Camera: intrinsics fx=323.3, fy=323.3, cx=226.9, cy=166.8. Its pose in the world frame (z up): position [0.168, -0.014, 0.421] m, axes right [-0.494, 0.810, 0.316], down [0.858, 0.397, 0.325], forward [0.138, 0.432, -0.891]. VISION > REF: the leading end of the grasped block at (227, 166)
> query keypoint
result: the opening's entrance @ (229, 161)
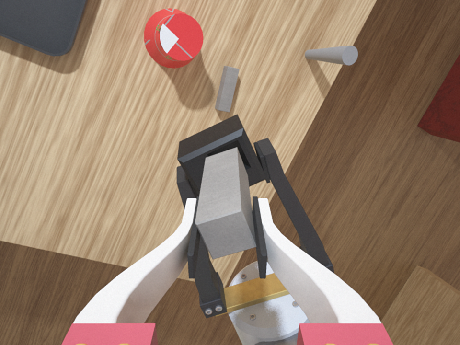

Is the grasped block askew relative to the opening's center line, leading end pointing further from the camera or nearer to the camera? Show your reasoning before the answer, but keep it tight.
If it were straight, the grasped block would be seen about 25° from end-on
It's seen about 24° from end-on
Its back end leans 25 - 24 = 1° nearer to the camera, so its leading end points further from the camera
Final answer: further

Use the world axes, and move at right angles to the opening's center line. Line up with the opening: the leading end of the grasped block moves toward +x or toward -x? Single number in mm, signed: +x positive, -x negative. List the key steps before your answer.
Move to the right ≈ 1.8 mm, along [-0.67, 0.70, 0.24]
Move further from the camera ≈ 4.9 mm, along [0.71, 0.70, -0.03]
x: 1.8 × -0.67 + 4.9 × 0.71 = 2.3 mm
Final answer: 2.3

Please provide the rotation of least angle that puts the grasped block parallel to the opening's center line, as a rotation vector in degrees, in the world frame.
[-5, -3, 1]

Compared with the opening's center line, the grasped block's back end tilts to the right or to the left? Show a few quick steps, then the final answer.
Leading end at (227, 166)
50 mm back along its center line: (226, 224)
If it were straight, that would be at (239, 225)
The difference has a component of 12.8 px to the left
At about 2.85 px/mm, that's 12.8 / 2.85 = 4.5 mm
Its back end leans asin(4.5 / 50) = 5° that way, so its leading end points to the right
Final answer: left

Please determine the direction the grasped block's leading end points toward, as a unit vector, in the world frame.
[-0.23, 0.23, -0.95]

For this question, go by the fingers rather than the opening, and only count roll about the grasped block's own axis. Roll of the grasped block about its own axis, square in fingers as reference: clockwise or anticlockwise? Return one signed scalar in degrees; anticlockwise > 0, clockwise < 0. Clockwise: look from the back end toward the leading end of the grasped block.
20

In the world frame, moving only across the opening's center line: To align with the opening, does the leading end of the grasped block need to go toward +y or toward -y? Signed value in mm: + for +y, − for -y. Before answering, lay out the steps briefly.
Move to the right ≈ 1.8 mm, along [-0.67, 0.70, 0.24]
Move further from the camera ≈ 4.9 mm, along [0.71, 0.70, -0.03]
y: 1.8 × 0.7 + 4.9 × 0.7 = 4.7 mm
Final answer: 4.7

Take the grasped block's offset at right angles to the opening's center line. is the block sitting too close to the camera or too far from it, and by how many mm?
too close to the camera, 4.9 mm

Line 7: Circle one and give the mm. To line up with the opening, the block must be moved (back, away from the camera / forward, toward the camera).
Back, away from the camera, 4.9 mm

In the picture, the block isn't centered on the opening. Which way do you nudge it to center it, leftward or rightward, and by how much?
Rightward, 1.8 mm

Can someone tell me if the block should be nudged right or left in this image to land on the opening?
It should be nudged right.

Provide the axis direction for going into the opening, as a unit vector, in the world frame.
[-0.19, 0.15, -0.97]

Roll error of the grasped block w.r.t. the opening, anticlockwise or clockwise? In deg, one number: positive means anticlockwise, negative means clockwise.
-5

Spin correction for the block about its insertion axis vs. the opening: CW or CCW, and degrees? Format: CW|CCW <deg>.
CCW 5

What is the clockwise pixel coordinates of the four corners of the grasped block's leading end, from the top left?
(207, 157), (236, 148), (246, 174), (218, 183)

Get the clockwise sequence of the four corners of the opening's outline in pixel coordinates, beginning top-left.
(206, 154), (237, 139), (251, 167), (221, 181)

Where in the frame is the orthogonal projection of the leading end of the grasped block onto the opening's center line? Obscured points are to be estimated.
(232, 174)

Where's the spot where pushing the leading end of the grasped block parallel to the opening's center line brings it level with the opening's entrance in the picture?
(224, 153)

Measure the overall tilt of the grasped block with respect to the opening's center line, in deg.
5 deg
